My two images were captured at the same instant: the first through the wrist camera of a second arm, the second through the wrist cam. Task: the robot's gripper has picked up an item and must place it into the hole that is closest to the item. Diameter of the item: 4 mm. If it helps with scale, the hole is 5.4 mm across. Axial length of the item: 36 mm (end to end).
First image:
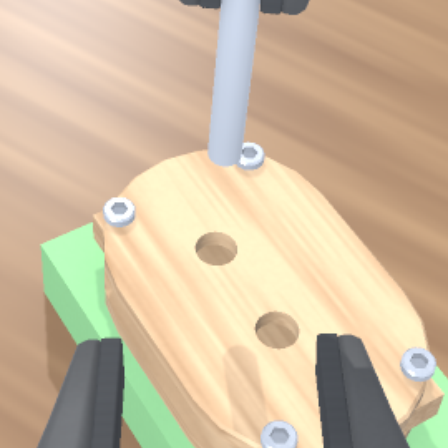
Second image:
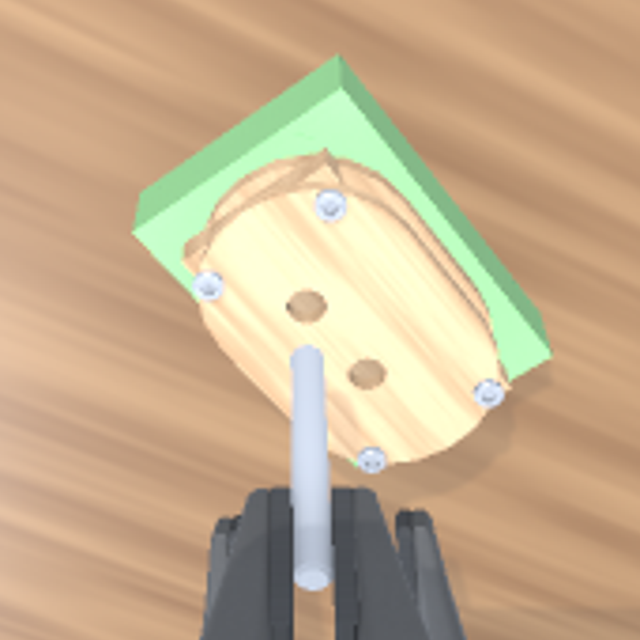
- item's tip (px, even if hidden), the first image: (224, 155)
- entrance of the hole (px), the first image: (216, 248)
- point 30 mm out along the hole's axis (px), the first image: (232, 82)
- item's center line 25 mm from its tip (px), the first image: (240, 5)
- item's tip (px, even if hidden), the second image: (307, 355)
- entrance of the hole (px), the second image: (306, 306)
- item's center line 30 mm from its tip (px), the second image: (312, 538)
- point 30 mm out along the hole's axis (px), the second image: (309, 455)
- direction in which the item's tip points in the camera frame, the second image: [-0.01, -0.60, 0.80]
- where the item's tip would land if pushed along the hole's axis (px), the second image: (305, 289)
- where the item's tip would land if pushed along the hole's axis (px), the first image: (217, 231)
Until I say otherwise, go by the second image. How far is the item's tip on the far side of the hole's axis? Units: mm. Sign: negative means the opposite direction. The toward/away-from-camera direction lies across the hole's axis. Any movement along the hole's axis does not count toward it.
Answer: -2.7
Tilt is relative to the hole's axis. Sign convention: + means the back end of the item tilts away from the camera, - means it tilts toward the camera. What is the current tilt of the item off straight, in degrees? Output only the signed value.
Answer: +3
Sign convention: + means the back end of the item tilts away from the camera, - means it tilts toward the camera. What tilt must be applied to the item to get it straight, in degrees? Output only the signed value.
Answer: -3
